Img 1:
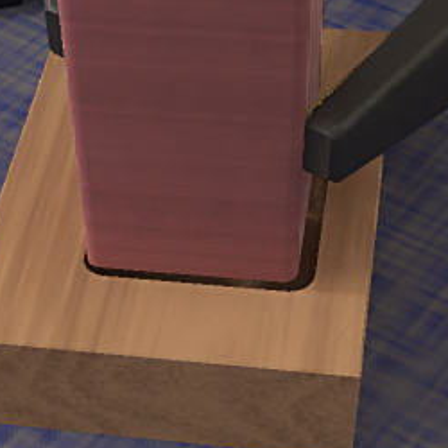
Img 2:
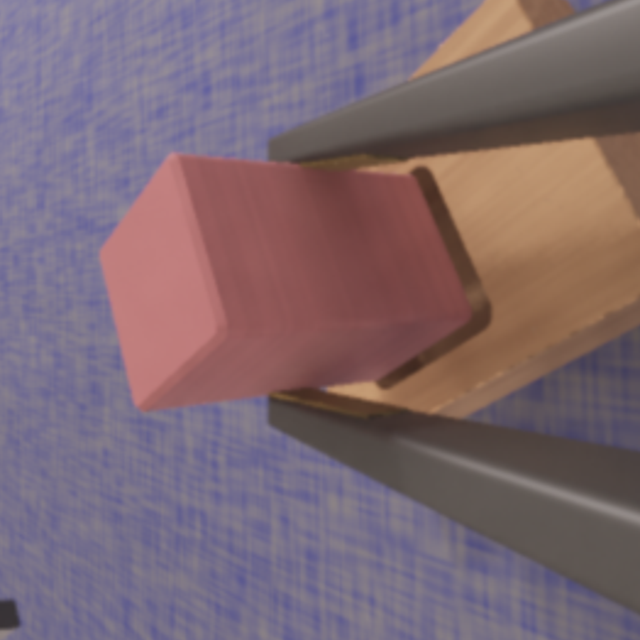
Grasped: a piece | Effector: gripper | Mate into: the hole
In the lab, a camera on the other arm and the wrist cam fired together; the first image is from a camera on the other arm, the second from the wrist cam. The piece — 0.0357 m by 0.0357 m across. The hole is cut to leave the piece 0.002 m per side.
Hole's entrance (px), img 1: (211, 204)
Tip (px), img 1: (205, 208)
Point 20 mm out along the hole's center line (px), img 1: (209, 111)
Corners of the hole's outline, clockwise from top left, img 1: (120, 125), (333, 140), (312, 293), (79, 273)
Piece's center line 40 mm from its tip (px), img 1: (200, 6)
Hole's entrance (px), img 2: (401, 280)
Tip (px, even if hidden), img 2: (394, 280)
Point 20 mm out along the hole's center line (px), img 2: (334, 282)
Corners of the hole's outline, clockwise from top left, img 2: (324, 248), (425, 157), (499, 321), (378, 396)
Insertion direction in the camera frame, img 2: [0.79, 0.00, 0.61]
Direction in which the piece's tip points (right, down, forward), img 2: [0.79, 0.00, 0.61]
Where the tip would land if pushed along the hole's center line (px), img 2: (395, 280)
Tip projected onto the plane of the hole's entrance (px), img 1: (205, 210)
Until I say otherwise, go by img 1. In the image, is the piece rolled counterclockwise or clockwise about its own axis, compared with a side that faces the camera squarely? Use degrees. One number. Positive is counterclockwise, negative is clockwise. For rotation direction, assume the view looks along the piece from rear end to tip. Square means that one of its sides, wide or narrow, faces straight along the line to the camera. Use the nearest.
-9
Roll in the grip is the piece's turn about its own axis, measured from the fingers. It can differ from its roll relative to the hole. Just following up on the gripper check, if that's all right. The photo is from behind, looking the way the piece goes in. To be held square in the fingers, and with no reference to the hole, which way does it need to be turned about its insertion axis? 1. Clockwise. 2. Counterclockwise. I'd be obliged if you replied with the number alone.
1
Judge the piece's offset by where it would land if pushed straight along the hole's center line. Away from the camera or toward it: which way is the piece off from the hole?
toward
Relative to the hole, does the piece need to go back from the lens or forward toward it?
Back from the lens, 1.4 mm.
